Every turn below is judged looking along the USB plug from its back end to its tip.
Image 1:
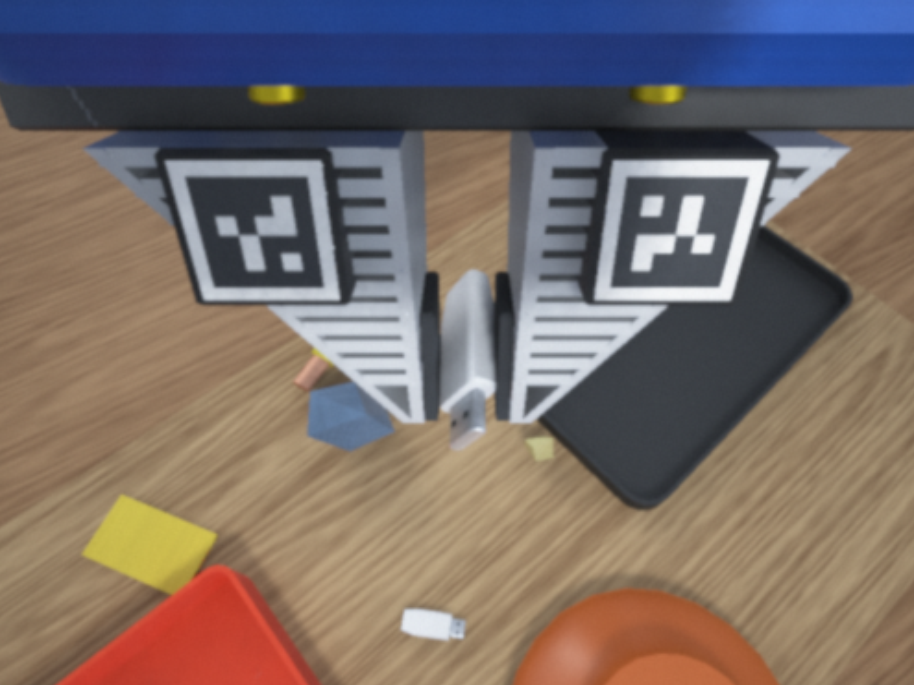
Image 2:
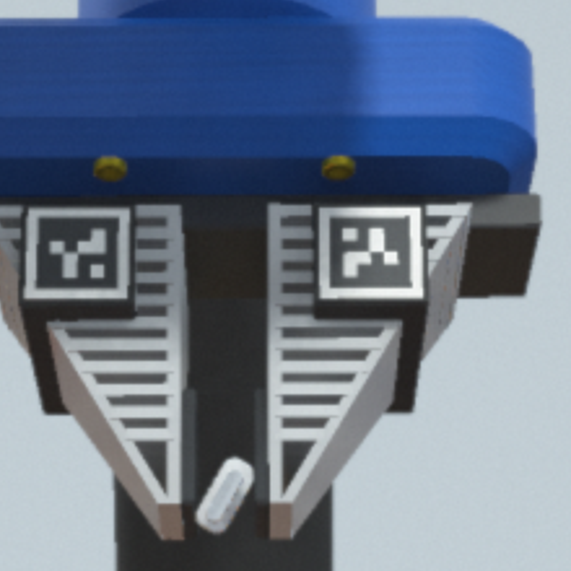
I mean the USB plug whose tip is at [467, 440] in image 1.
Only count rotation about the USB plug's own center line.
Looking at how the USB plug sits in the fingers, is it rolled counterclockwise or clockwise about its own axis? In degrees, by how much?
counterclockwise, 30.5 deg
